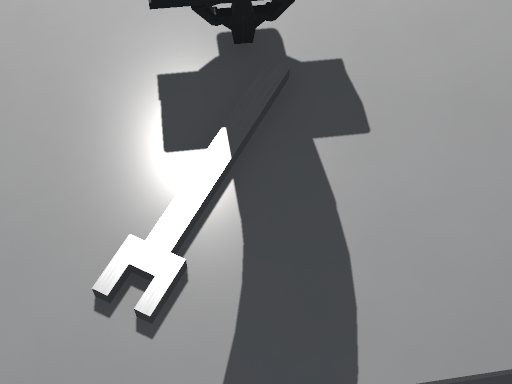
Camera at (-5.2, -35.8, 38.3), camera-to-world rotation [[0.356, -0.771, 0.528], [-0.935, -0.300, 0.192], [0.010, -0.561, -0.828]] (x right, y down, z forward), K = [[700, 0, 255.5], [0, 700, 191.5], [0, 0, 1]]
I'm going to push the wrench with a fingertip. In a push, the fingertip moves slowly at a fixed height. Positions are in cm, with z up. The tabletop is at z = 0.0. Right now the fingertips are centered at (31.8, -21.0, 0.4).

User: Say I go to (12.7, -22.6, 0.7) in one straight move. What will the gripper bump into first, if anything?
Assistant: The wrench
